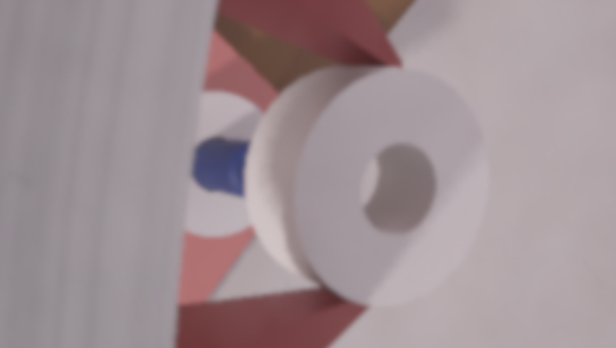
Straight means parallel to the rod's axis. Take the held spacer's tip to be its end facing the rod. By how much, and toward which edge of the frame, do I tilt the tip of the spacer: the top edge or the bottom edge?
4° toward the bottom edge

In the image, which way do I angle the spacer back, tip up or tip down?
Tip down

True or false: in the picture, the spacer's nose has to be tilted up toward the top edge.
False

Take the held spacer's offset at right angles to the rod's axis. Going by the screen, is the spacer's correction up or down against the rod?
The correction is down on the screen.

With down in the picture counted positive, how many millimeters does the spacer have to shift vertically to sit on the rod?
1.4 mm

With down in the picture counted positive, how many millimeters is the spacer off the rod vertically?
-1.4 mm

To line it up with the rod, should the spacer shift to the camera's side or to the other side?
the other side

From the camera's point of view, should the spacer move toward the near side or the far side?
Toward the far side.

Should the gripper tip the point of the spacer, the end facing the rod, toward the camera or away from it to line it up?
Away from it

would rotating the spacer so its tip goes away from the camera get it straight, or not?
yes
